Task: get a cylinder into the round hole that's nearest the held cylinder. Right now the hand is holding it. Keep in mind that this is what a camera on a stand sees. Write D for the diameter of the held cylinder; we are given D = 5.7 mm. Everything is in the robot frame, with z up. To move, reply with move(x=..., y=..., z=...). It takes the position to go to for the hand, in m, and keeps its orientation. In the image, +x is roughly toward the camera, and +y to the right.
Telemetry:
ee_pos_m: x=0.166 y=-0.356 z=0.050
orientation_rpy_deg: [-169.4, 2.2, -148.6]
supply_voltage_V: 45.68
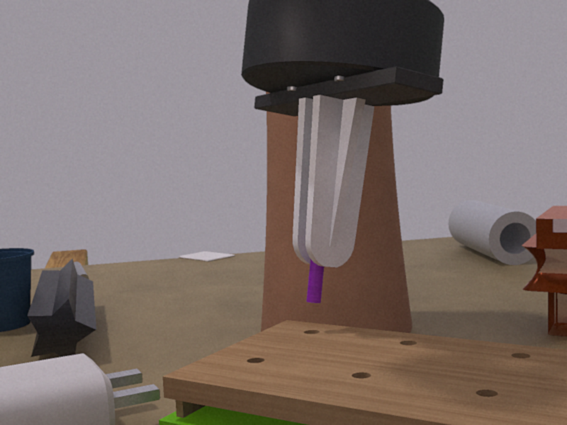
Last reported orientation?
[-169.4, 2.2, -148.6]
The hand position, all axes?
x=0.166 y=-0.356 z=0.050
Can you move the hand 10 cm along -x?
move(x=0.066, y=-0.356, z=0.050)
